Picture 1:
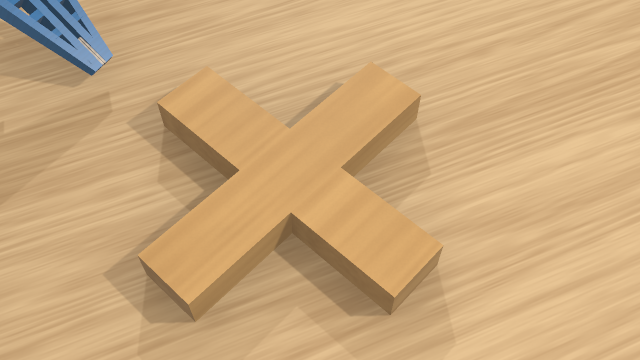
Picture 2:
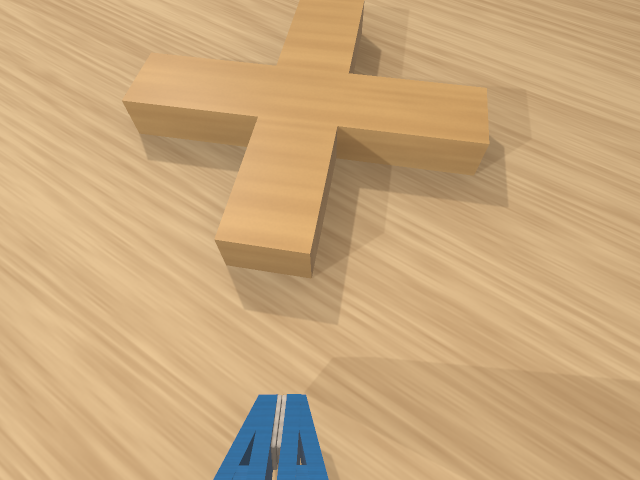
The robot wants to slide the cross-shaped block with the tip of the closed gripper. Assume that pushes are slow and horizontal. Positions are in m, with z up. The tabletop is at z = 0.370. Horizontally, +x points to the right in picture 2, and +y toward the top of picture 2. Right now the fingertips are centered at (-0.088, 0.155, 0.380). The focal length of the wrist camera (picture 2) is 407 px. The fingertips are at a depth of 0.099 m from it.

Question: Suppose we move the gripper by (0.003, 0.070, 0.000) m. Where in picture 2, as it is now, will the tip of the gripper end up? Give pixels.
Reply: (301, 178)

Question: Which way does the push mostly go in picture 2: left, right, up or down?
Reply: up

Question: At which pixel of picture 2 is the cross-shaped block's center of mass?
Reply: (306, 111)

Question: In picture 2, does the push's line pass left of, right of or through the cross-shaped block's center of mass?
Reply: Through it

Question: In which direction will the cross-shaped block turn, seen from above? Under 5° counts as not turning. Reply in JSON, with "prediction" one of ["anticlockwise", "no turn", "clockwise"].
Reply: {"prediction": "no turn"}

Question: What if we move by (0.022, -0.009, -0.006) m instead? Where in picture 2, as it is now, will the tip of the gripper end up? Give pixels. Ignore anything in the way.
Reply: (374, 448)

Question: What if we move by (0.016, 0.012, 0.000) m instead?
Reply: (345, 357)
